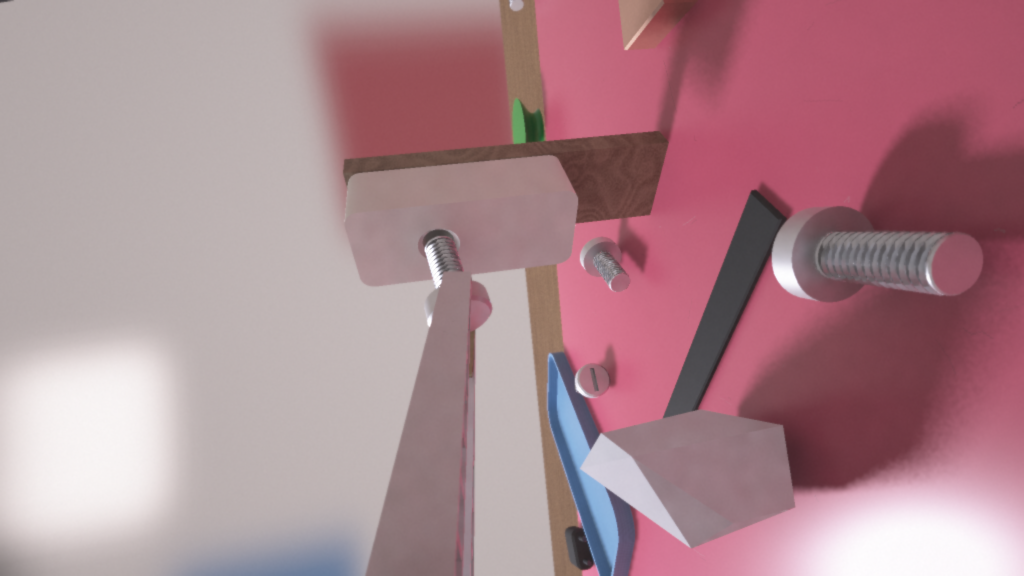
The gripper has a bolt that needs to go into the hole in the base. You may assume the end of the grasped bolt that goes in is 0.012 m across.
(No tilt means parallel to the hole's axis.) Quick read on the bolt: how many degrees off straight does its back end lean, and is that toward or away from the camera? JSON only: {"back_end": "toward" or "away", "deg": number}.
{"back_end": "away", "deg": 8}
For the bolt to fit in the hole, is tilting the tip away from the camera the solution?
Yes
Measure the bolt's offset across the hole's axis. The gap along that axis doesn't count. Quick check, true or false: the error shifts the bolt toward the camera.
True
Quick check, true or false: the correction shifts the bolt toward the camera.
False
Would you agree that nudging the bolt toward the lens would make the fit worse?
Yes
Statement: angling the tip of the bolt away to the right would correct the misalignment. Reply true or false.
true
